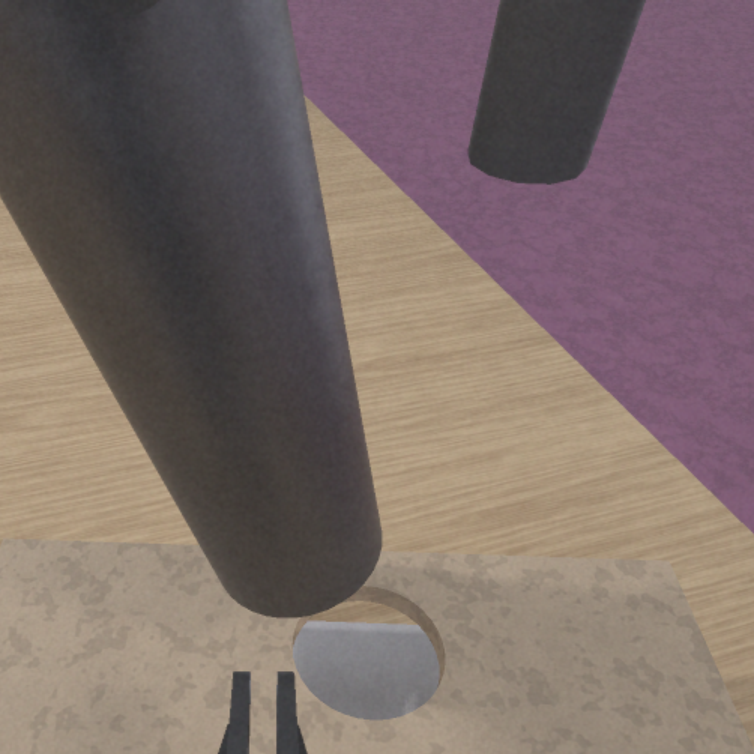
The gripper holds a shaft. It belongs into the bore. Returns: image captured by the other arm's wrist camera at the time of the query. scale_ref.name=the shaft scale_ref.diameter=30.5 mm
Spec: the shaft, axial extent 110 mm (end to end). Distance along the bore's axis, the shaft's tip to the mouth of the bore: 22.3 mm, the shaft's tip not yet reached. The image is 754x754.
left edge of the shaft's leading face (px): (231, 549)
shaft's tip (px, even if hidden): (299, 550)
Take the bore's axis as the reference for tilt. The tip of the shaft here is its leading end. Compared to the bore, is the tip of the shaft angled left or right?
Right.
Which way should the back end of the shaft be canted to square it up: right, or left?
It should be canted right.
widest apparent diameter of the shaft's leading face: 145 px
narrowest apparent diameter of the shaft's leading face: 115 px
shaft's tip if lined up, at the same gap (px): (383, 583)
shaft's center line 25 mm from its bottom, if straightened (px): (304, 446)
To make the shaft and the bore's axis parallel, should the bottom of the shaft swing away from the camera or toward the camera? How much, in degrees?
toward, 5.0 degrees
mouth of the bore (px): (368, 647)
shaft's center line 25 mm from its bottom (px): (264, 455)
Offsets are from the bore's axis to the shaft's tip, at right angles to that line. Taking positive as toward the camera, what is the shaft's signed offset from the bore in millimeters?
-5 mm
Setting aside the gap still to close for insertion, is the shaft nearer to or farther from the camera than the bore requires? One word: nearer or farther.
farther
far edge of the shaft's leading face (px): (308, 494)
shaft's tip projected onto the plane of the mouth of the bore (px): (295, 616)
